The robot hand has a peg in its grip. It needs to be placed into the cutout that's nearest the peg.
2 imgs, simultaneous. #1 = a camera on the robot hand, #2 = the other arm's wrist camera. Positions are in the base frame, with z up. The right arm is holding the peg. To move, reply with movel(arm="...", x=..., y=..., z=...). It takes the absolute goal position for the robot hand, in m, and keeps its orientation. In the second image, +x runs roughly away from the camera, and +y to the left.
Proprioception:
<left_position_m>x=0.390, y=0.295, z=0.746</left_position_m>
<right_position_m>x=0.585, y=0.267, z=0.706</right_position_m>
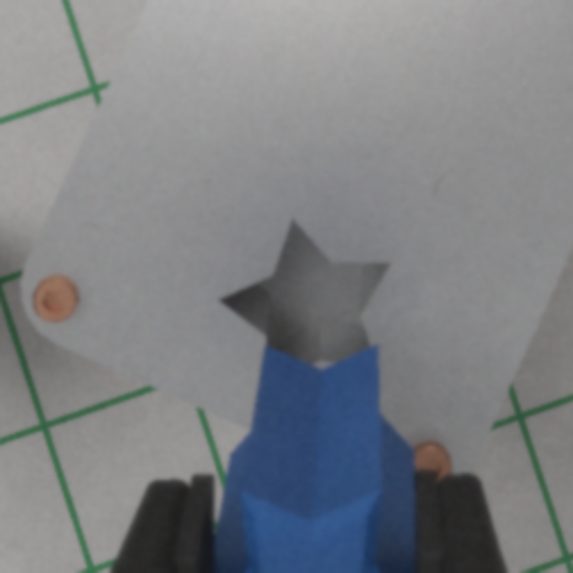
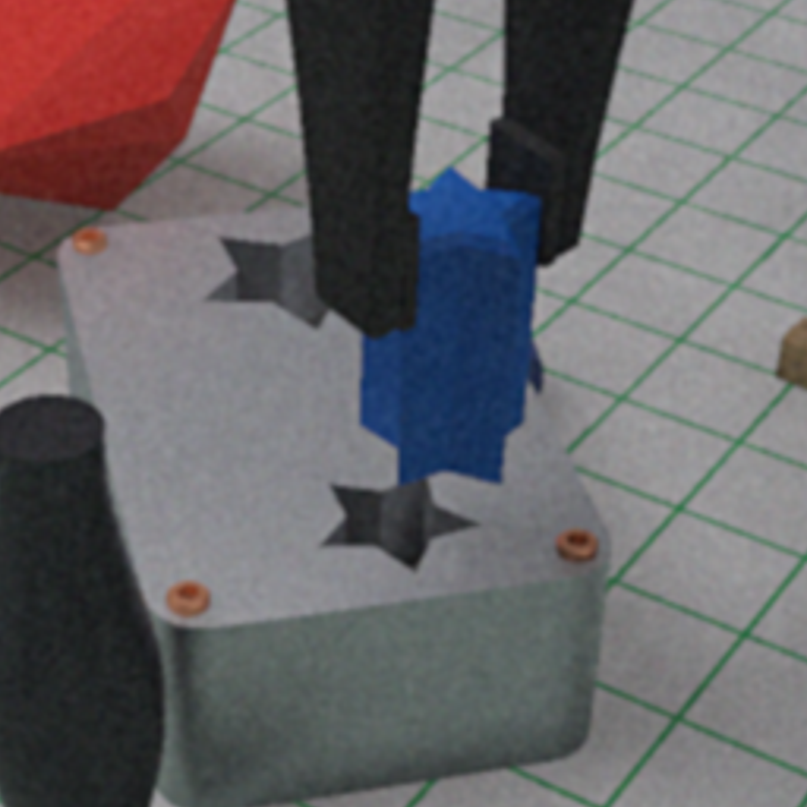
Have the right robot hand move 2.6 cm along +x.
movel(arm="right", x=0.611, y=0.267, z=0.706)

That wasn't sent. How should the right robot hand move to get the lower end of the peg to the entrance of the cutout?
movel(arm="right", x=0.590, y=0.273, z=0.690)
